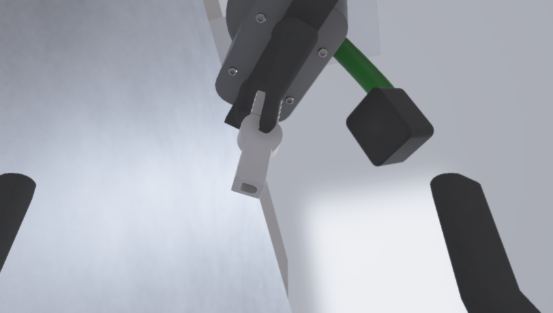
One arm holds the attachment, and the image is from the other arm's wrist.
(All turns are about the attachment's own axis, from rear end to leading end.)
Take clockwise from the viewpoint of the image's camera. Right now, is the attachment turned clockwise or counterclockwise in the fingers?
counterclockwise
